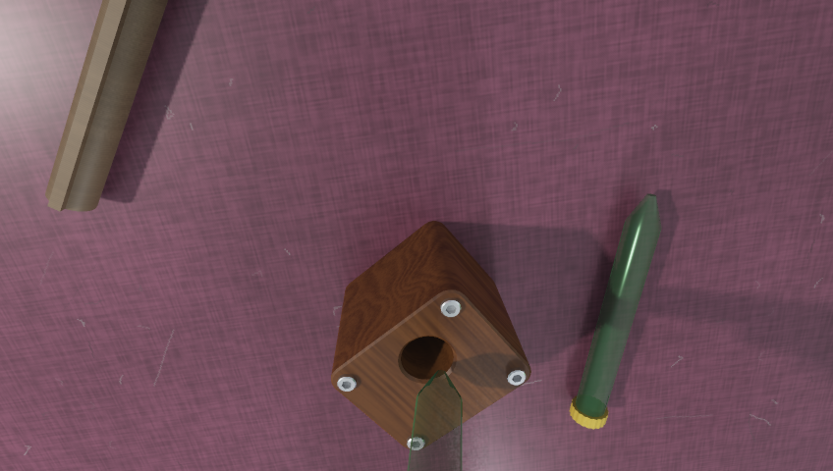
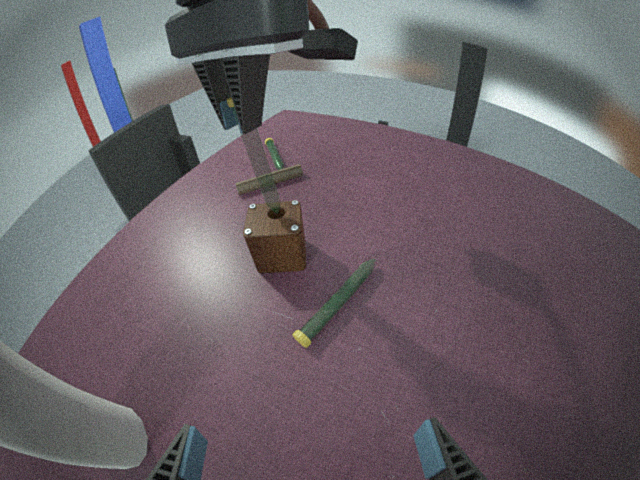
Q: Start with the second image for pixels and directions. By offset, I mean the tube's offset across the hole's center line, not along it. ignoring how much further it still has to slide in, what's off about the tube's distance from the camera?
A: it's too close

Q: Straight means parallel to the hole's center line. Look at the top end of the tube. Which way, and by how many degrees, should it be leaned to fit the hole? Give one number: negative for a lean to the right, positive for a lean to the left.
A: -6°

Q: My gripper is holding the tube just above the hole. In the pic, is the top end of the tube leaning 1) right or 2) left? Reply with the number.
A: 2

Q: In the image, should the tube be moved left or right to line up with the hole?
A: Left

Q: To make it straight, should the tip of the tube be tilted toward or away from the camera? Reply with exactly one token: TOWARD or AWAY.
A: AWAY

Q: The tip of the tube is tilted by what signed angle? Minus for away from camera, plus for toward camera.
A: +6°

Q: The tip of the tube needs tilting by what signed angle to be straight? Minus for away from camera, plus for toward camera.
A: -6°
